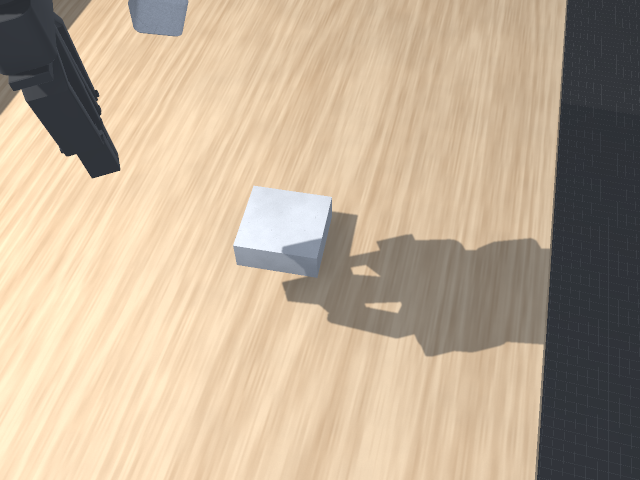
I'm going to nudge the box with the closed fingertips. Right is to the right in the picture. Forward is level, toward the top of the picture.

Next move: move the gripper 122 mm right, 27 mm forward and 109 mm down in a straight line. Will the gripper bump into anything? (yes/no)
no
